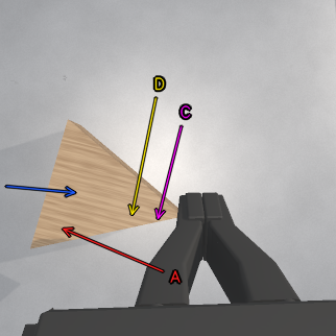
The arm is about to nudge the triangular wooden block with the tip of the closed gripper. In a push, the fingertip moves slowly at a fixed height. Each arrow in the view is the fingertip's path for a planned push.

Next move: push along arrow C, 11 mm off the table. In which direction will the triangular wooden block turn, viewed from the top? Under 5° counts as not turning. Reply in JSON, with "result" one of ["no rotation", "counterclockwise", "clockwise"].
{"result": "clockwise"}
